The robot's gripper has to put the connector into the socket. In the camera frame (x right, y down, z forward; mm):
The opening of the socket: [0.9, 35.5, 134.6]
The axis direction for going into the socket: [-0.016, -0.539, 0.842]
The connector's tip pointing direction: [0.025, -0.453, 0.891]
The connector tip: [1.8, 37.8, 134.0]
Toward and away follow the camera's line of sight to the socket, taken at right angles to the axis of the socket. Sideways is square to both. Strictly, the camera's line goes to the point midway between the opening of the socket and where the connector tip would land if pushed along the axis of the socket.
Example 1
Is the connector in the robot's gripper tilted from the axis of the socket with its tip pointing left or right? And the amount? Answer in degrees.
Right, 2°
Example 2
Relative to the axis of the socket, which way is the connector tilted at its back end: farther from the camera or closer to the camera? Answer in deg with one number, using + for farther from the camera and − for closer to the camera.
-6
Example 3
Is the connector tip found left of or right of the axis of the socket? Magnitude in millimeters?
Right, 1 mm
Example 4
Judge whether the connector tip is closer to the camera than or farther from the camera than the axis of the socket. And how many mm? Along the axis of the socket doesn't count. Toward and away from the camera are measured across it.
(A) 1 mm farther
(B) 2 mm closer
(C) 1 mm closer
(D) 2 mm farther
D
